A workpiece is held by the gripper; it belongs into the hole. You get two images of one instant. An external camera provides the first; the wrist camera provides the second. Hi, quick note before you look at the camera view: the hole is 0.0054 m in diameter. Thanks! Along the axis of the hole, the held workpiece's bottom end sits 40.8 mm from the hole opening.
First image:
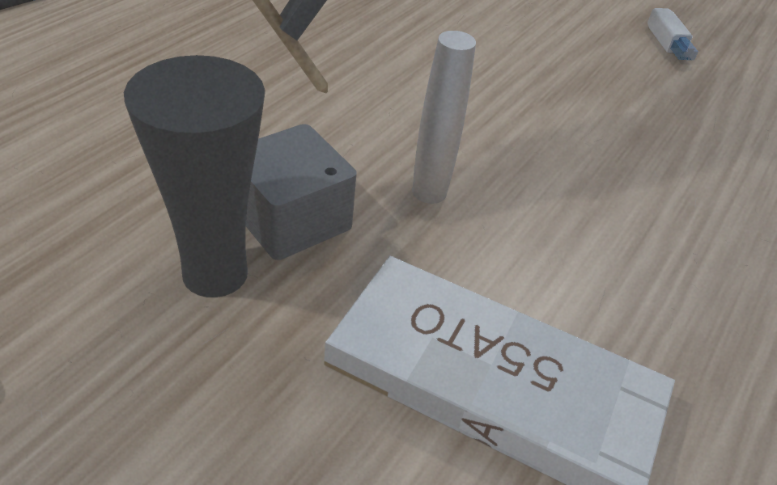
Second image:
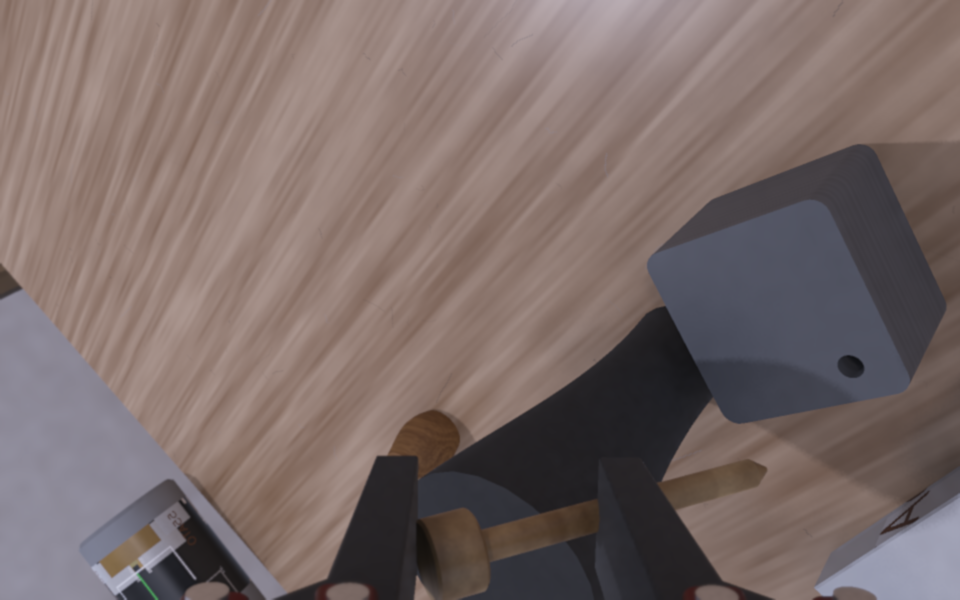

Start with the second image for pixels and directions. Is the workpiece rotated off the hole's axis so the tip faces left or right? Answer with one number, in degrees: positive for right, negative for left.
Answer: 33.8
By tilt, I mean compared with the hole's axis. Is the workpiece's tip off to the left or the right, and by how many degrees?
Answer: The right, 33.8°
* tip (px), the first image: (326,92)
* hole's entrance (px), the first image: (330,171)
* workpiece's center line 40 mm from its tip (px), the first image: (268,11)
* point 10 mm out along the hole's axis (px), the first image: (331,153)
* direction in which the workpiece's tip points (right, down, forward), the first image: [0.48, 0.63, 0.61]
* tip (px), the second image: (765,469)
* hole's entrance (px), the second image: (850,366)
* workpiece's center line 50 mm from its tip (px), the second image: (506,540)
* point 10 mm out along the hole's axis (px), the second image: (836,391)
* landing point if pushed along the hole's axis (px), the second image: (834,359)
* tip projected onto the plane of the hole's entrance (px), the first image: (323,170)
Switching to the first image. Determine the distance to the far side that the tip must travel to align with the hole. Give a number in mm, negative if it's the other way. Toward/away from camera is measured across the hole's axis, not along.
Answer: -0.6
